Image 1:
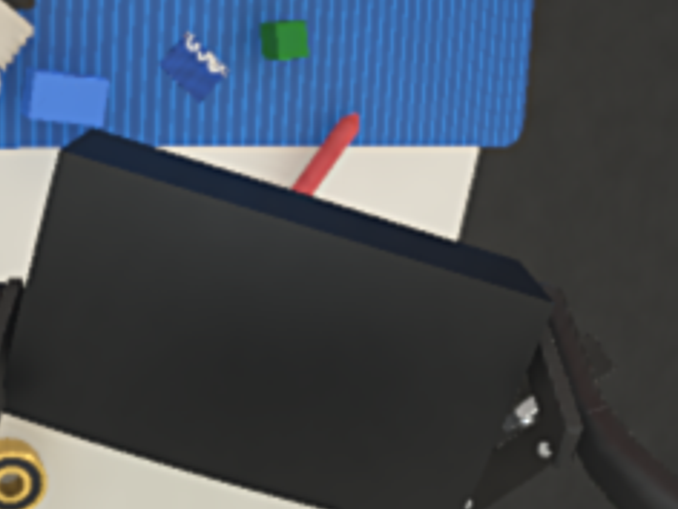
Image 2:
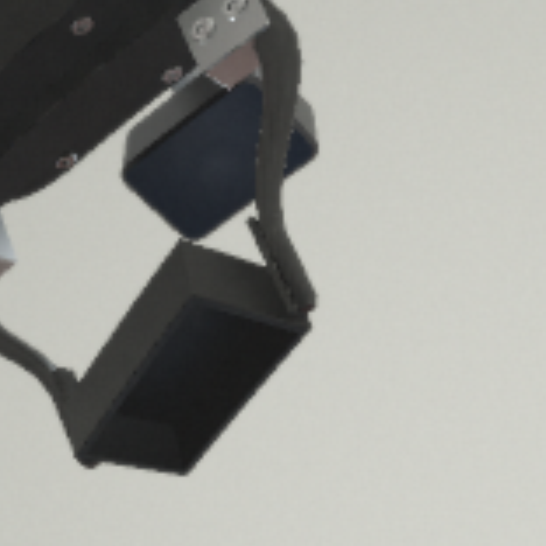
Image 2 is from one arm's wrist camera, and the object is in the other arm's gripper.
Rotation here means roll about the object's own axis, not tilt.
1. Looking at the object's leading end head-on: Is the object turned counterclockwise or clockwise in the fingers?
Counterclockwise
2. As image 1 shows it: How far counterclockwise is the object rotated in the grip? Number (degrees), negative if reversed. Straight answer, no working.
-17.3
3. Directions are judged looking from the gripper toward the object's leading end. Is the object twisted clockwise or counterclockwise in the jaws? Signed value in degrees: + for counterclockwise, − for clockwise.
-17.3
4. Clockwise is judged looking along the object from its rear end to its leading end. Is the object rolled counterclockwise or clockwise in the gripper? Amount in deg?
Clockwise, 17.3 degrees
